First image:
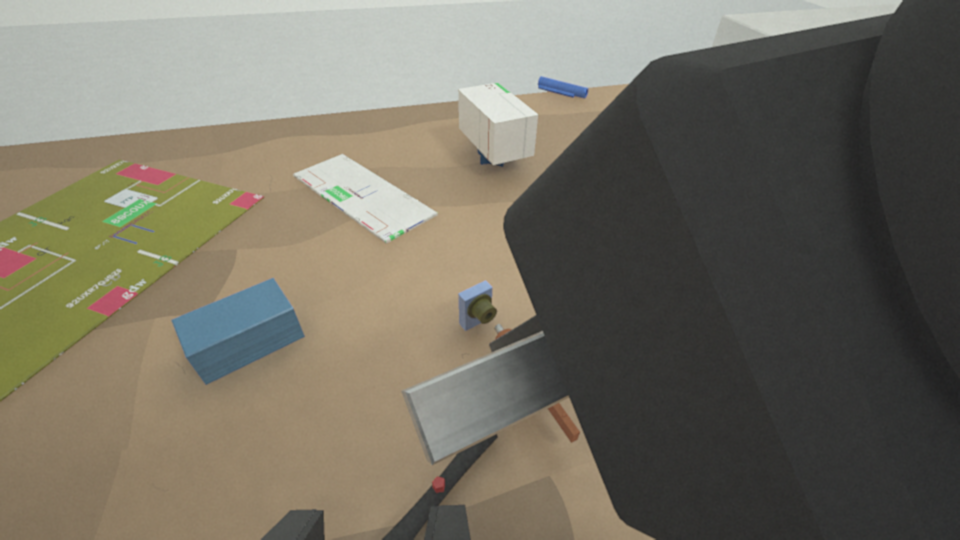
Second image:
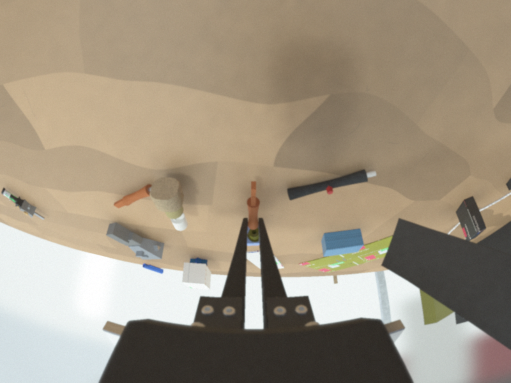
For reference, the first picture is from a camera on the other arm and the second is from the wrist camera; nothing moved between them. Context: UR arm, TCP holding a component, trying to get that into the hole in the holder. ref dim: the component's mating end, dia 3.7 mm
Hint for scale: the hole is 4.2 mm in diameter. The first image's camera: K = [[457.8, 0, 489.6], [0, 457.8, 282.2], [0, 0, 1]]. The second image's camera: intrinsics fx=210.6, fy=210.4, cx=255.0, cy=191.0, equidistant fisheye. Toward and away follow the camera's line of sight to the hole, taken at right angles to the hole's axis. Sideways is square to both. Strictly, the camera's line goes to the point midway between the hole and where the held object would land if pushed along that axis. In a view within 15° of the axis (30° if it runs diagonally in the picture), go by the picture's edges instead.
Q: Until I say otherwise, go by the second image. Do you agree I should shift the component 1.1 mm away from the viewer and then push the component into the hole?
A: No. That move goes the wrong way. Tilt the component's back end 7 deg to the left, pivoting on its leading end. Shift the component 1.1 mm toward the viewer. Then push it straight in.
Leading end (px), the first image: (497, 326)
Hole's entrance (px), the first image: (488, 315)
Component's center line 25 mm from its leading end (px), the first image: (526, 368)
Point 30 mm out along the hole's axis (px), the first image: (530, 360)
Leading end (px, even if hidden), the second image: (253, 227)
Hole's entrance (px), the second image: (254, 231)
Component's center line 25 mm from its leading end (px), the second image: (253, 213)
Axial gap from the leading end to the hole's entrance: 6.8 mm
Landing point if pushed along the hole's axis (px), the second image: (254, 230)
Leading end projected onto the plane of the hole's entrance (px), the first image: (488, 317)
